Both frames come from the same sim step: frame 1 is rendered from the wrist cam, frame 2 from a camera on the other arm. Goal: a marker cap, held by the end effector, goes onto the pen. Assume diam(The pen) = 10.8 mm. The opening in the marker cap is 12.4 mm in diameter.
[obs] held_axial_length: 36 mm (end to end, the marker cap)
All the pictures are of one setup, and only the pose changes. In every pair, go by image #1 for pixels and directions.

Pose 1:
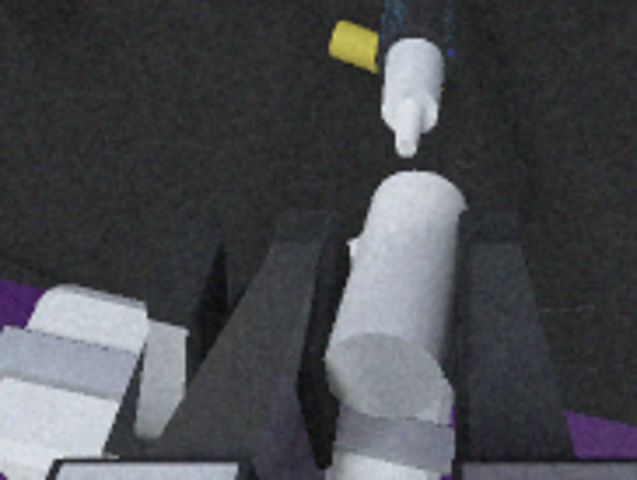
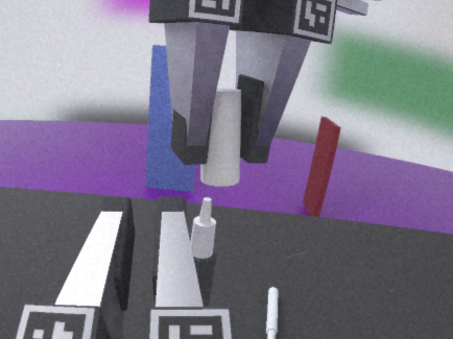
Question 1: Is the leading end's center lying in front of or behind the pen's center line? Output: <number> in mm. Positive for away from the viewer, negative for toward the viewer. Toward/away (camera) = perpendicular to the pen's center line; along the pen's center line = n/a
4.3
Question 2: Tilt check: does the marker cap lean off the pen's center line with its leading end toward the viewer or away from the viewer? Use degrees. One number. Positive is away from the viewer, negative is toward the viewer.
5
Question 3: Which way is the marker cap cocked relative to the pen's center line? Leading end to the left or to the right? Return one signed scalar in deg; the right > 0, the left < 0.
5

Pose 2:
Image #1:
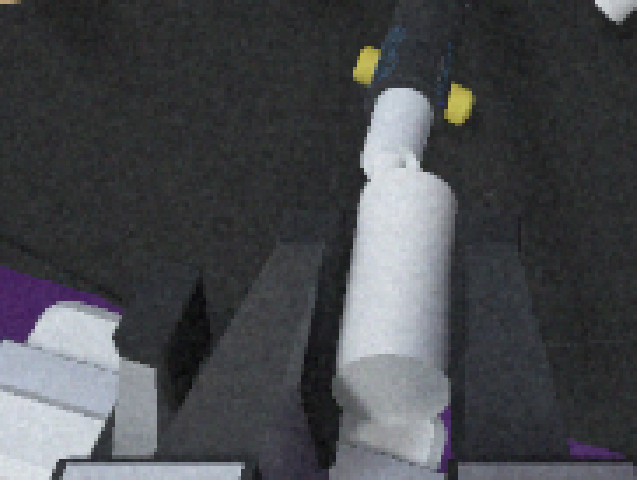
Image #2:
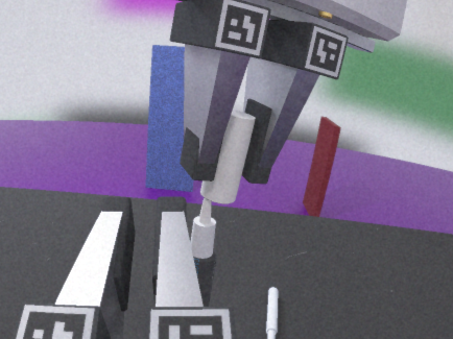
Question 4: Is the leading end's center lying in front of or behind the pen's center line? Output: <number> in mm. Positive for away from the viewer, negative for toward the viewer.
-2.2
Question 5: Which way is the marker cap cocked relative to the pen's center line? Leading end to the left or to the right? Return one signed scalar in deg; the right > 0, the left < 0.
-5

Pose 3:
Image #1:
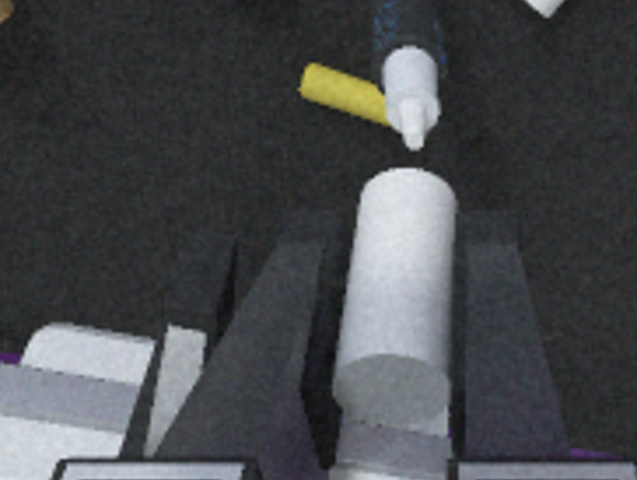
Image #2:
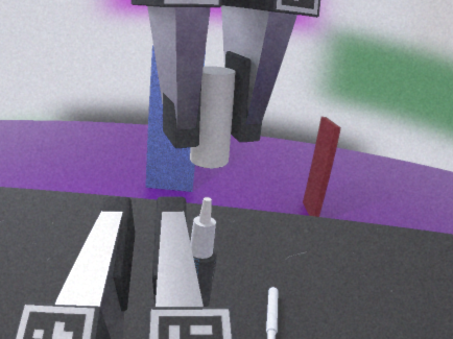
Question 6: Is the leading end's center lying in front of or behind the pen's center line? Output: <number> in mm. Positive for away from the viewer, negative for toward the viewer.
0.9
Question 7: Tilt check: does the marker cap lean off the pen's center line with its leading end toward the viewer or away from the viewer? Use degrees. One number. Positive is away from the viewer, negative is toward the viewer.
-5
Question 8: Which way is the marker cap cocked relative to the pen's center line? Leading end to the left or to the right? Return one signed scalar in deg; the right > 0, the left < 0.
5
